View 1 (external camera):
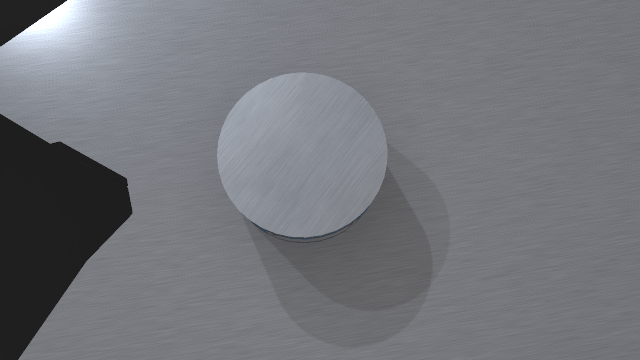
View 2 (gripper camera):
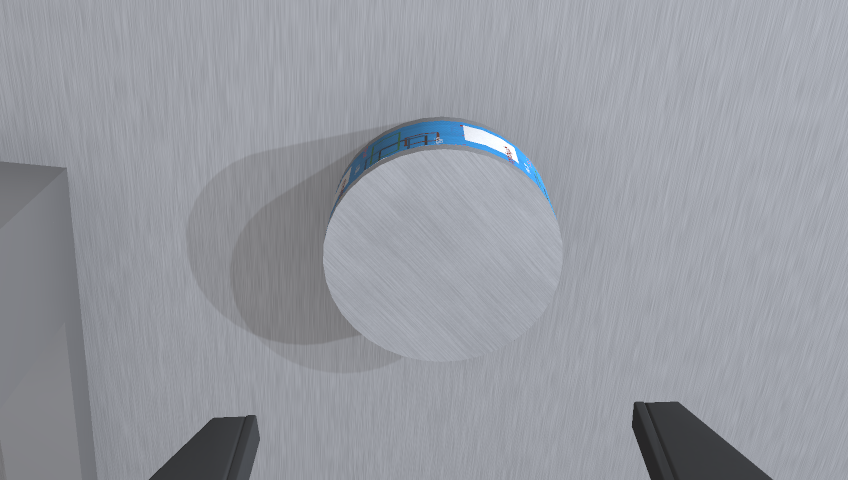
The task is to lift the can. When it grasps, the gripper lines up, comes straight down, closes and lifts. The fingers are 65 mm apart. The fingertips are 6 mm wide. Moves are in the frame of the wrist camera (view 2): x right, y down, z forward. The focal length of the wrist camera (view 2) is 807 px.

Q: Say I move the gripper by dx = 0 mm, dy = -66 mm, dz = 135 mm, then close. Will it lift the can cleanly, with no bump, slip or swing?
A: No.
